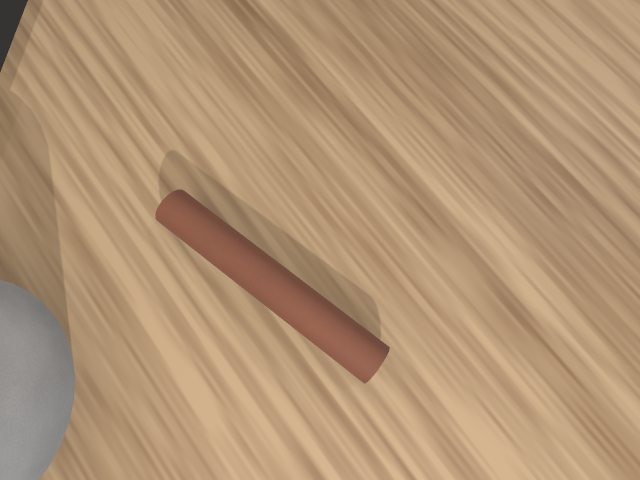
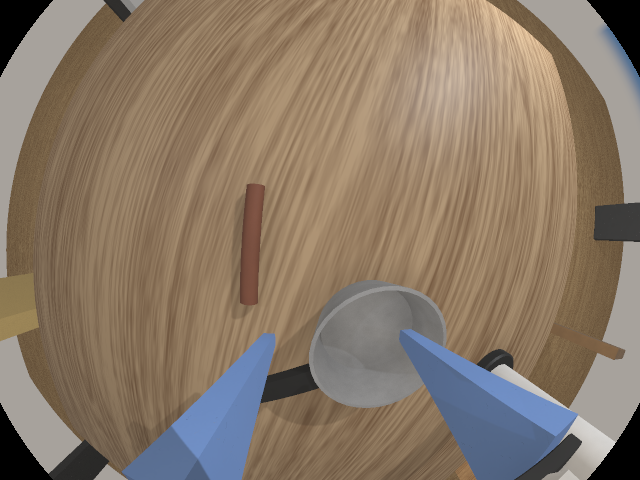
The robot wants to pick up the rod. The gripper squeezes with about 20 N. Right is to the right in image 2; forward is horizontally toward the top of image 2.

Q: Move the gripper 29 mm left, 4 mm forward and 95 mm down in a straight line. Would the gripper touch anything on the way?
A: Yes
